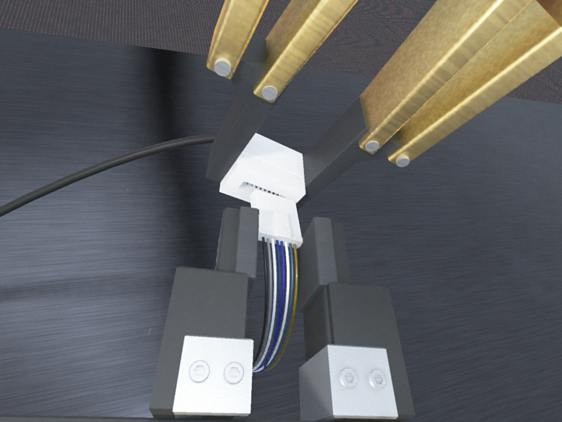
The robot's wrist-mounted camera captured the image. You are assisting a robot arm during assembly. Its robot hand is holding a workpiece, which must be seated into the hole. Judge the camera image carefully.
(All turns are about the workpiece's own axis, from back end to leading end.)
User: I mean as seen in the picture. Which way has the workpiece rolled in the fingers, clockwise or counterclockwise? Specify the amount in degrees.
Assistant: 21° clockwise
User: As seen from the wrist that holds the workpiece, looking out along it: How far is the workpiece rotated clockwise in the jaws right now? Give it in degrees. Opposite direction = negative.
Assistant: 21
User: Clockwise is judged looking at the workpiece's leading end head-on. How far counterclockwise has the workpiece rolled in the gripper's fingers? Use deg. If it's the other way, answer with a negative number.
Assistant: 21
